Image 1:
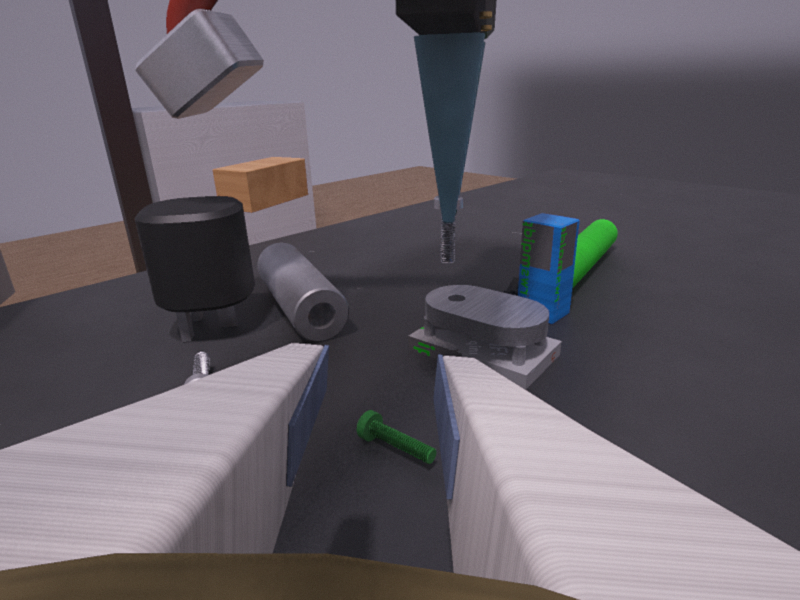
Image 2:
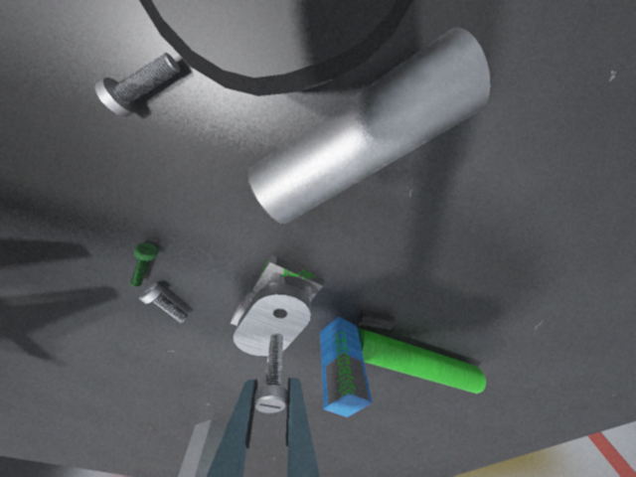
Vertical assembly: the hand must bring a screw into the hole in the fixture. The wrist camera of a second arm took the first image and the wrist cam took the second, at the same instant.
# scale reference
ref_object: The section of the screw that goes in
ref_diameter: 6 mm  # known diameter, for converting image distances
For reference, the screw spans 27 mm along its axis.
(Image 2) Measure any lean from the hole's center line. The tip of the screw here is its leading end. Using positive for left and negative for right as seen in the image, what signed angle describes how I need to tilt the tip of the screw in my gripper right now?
-2°
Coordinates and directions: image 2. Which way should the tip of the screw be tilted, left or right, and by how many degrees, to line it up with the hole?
Right, 2 degrees
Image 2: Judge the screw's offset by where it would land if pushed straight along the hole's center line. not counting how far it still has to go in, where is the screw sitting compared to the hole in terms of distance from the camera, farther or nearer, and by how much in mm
nearer, 4 mm
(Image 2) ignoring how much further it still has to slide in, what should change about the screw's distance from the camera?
make it farther
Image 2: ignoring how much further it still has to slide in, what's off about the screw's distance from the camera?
it's too close
